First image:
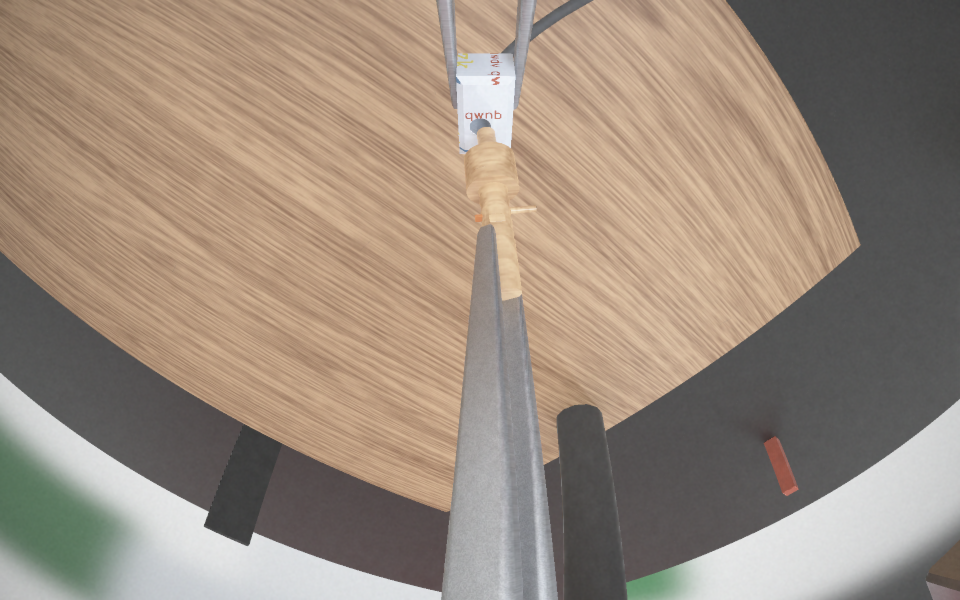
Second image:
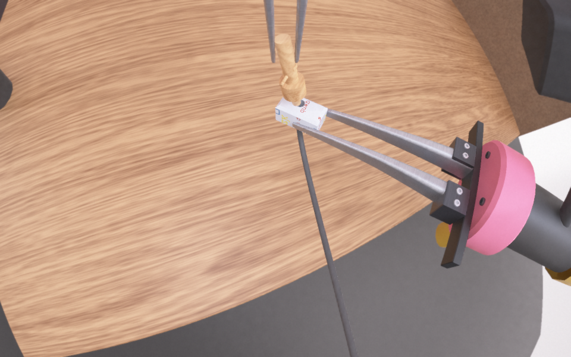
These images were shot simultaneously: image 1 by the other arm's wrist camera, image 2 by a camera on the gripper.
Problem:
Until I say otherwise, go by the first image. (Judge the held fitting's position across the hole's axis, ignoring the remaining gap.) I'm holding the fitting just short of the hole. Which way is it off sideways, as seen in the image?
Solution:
Right.
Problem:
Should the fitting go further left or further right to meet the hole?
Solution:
left
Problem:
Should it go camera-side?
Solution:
Yes.
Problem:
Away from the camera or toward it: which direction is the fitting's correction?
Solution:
Toward the camera.
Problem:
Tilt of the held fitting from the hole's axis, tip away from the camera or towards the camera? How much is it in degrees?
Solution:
9° towards
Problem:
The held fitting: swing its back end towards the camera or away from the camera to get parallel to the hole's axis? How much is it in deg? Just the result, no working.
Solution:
9° towards
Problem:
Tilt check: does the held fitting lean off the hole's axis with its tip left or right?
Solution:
Left
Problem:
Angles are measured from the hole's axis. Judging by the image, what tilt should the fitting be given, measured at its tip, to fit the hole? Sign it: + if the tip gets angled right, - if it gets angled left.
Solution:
5°
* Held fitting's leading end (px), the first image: (485, 132)
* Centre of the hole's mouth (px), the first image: (480, 126)
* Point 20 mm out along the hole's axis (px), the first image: (480, 170)
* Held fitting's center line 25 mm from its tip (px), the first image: (494, 198)
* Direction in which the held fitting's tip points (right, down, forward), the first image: [-0.08, -0.93, 0.35]
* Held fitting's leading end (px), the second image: (296, 103)
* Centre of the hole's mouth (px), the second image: (299, 103)
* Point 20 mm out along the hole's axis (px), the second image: (301, 82)
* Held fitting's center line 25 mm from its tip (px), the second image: (290, 76)
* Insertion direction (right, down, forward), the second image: [-0.01, 0.37, 0.93]
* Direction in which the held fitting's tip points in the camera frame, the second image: [0.17, 0.36, 0.92]
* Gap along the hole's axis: 0.9 mm
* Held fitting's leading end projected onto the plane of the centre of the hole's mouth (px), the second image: (296, 103)
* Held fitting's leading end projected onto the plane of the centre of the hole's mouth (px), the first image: (485, 130)
